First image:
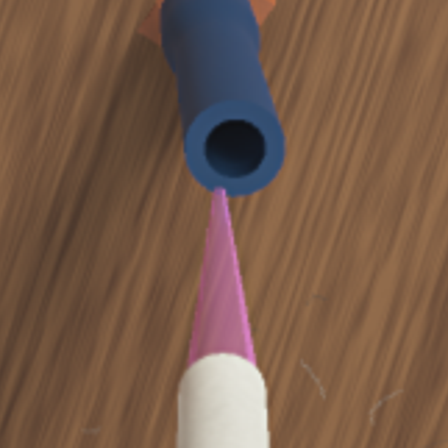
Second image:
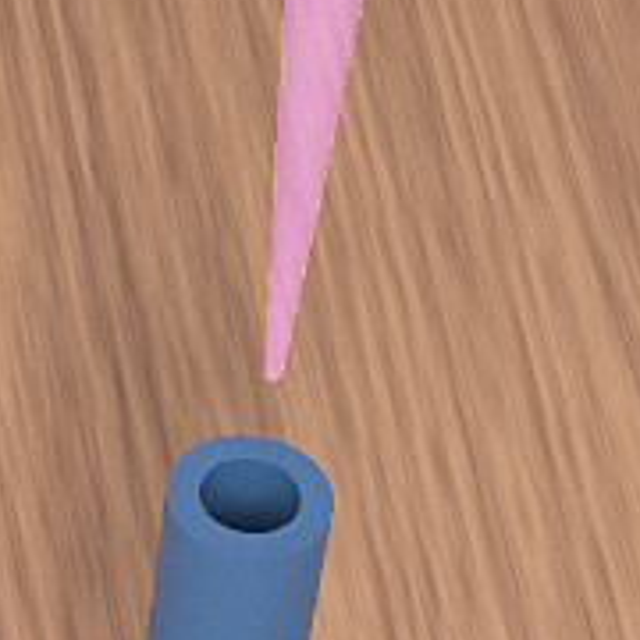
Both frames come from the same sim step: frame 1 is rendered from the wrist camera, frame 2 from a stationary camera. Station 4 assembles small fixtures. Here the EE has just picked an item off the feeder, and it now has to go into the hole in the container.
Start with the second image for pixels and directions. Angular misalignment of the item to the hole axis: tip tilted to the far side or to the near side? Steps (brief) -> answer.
Tip at [272, 374]
30 mm back along its center line: [316, 54]
If it were straight, that would be at [319, 78]
The difference has a component of 25.4 px to the far side
At about 9.01 px/mm, that's 25.4 / 9.01 = 2.8 mm
Its rear end leans asin(2.8 / 30) = 5° that way, so its tip points to the near side
So: Near side
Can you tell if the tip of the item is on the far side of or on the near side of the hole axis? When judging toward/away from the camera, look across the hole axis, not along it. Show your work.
The second image: tip at [272, 374], hole at [250, 495]
The first image: tip at [219, 192], hole at [235, 148]
Let g be the gap along the axis, d the offset away from the second image's camera, and s the offset to the right in the second image
s ≈ 0.3 mm
In the second image it looks 9.5 mm out along the axis: 0.68 g + 0.73 d = 9.5
In the first image it looks -3.1 mm across the axis (right is positive): -0.78 d - 0.62 s = -3.1
Solving: g = 10.0 mm, d = 3.7 mm
So: Far side
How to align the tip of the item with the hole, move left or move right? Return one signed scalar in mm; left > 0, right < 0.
0.3
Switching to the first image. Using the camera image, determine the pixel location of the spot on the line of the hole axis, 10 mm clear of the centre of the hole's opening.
[240, 171]
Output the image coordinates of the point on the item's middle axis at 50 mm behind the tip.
[222, 392]
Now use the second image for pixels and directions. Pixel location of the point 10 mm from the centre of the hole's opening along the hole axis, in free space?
[264, 407]
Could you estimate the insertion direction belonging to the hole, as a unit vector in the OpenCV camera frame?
[-0.08, 0.69, 0.72]
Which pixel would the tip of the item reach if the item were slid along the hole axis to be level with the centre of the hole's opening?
[259, 461]
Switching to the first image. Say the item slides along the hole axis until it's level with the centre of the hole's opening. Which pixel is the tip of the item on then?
[215, 169]
